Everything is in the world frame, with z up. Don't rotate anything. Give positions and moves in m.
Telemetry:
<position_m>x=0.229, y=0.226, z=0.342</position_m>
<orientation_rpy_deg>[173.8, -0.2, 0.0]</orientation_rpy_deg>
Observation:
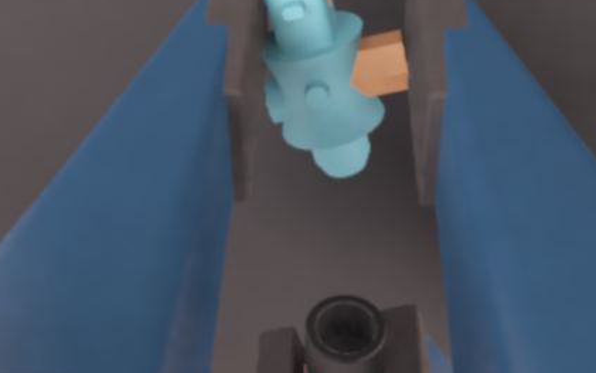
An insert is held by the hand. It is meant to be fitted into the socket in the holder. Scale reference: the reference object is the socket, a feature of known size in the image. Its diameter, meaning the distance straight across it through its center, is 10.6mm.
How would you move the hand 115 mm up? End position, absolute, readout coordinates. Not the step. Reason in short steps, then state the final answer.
Now at x=0.229, y=0.226, z=0.342
Move by x=0.000, y=0.000, z=0.115
x: 0.229 + 0.000 = 0.229
y: 0.226 + 0.000 = 0.226
z: 0.342 + 0.115 = 0.457
=> x=0.229, y=0.226, z=0.457
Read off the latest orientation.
[173.8, -0.2, 0.0]
